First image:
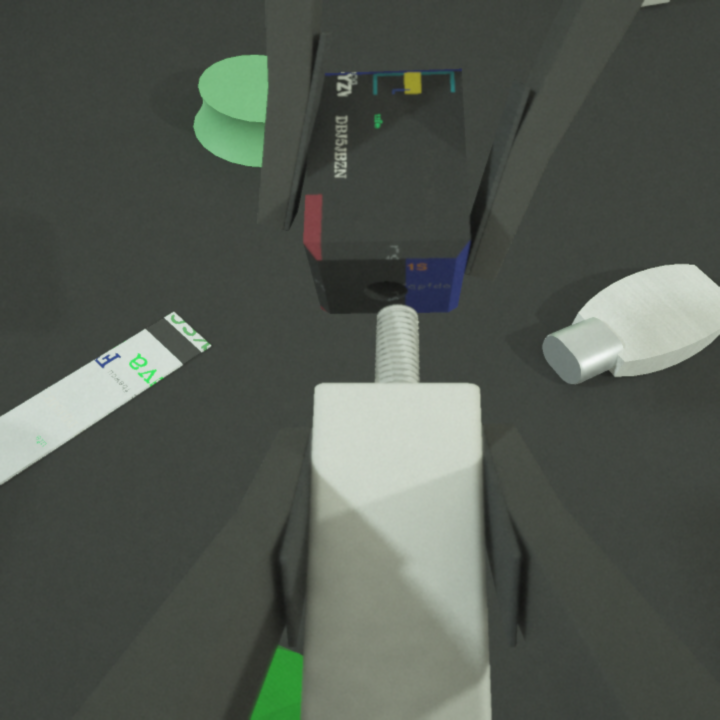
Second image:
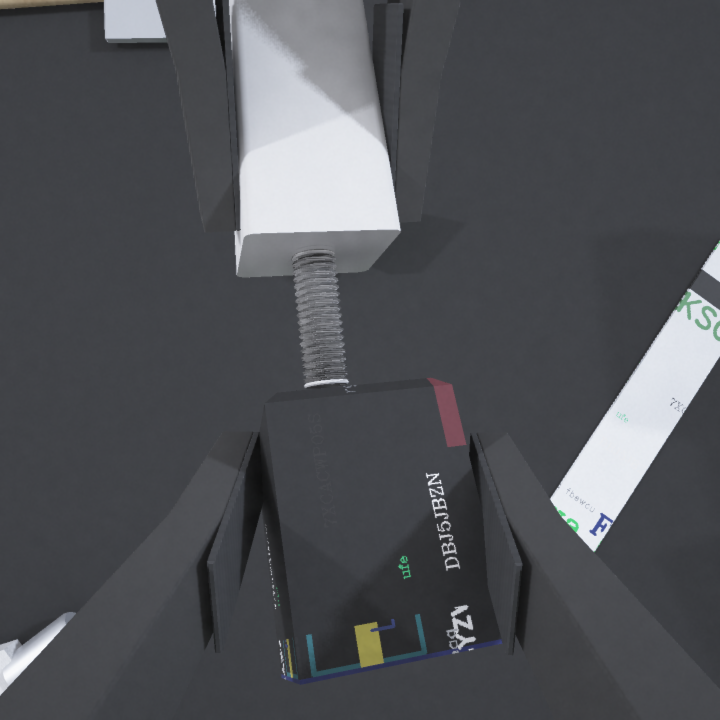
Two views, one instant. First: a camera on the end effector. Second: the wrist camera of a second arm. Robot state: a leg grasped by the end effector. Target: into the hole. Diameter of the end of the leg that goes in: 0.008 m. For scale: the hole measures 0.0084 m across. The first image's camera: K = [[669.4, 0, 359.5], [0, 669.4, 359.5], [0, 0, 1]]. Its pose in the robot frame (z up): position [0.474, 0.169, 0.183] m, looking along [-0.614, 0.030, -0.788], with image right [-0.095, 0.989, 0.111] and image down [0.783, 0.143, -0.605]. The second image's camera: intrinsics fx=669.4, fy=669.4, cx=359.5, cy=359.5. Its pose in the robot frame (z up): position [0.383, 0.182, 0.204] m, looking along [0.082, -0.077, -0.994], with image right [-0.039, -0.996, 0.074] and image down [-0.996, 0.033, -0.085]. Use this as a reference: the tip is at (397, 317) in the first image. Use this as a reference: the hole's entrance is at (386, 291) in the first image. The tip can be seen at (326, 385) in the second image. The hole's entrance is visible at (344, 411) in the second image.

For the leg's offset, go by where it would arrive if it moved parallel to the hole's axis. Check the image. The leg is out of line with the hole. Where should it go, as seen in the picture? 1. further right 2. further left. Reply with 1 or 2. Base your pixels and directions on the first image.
2
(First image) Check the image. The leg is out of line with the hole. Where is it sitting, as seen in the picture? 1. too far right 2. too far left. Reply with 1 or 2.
1
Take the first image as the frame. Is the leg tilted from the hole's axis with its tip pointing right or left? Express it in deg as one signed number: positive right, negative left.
0.7
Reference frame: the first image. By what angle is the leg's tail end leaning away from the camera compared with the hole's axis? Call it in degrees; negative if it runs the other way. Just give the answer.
-15.0
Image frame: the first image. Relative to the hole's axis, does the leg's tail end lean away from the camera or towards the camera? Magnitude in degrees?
15.0 degrees towards
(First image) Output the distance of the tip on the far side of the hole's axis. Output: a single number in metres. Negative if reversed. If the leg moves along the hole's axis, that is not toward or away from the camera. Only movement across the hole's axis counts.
0.0007
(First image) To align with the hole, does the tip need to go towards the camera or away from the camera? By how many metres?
0.0007 m towards
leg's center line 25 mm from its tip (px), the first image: (396, 433)
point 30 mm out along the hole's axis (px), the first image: (386, 444)
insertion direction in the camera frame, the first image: [0.01, -0.94, 0.34]
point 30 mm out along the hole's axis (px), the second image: (318, 259)
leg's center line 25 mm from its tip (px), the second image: (312, 246)
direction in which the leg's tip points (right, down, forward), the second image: [0.11, 0.99, -0.12]
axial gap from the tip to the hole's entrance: 0.0052 m
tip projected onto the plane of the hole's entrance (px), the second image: (331, 414)
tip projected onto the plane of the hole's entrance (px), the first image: (397, 292)
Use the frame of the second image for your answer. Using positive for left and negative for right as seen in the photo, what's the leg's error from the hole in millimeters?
+2.2 mm
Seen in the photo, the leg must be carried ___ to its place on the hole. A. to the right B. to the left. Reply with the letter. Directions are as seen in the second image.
A
